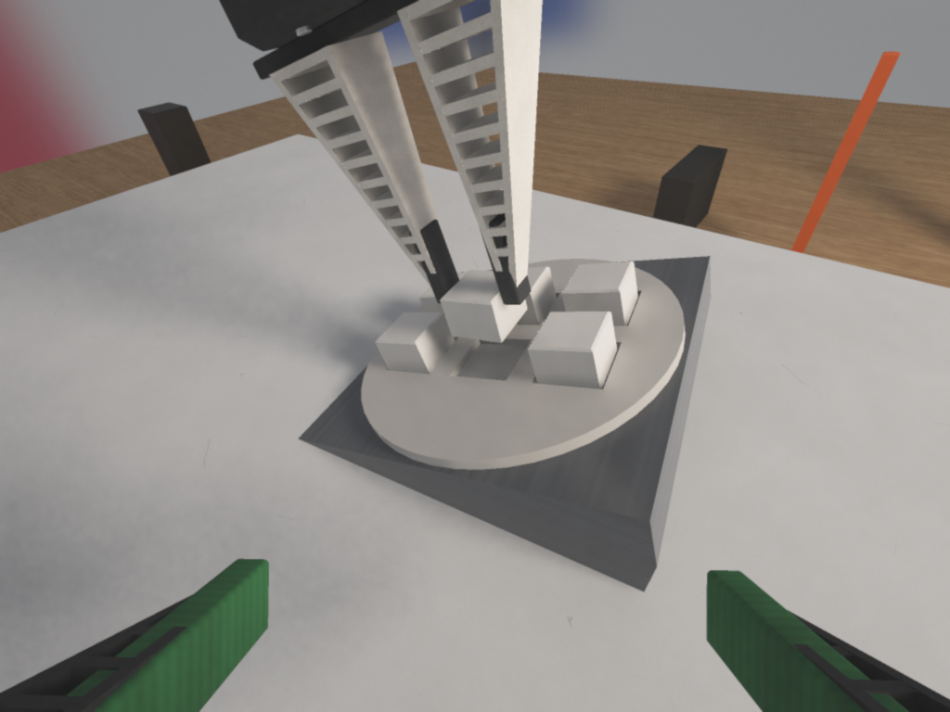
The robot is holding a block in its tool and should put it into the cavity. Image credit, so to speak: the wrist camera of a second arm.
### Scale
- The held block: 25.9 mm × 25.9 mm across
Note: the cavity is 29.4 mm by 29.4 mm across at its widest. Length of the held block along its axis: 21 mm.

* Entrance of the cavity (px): (490, 357)
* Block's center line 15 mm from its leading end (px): (482, 295)
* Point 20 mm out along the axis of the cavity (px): (478, 321)
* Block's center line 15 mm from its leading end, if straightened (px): (480, 295)
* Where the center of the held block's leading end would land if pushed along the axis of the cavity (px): (498, 347)
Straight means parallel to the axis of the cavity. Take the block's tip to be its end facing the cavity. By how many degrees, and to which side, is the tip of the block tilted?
3° to the left
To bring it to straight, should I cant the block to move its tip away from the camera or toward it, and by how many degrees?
Tip toward the camera, 3°
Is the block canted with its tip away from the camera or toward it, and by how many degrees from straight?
Tip away from the camera, 3°
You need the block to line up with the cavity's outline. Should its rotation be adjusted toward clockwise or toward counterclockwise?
It should be adjusted toward counterclockwise.
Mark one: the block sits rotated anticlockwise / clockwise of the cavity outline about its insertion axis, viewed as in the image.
clockwise
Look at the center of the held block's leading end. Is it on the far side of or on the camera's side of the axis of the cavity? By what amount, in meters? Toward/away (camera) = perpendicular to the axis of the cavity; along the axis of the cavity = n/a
0.0059 m to the far side
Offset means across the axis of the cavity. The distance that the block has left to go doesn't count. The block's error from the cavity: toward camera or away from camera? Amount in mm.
Away from camera, 5.9 mm.
